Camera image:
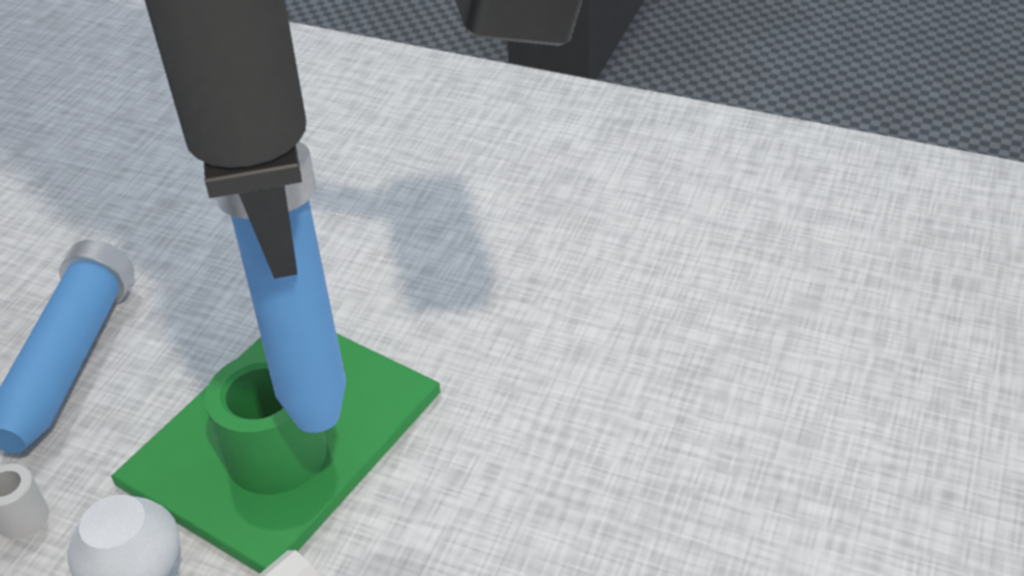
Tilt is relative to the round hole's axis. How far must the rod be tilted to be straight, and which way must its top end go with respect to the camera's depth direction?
9 degrees, top end toward the camera

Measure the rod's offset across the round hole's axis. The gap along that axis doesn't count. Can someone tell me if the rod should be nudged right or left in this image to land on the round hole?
It should be nudged left.

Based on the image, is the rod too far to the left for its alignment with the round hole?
No

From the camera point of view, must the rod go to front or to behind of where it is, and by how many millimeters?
To behind, 32.1 mm

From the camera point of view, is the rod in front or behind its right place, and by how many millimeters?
In front, 32.1 mm

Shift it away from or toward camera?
Away
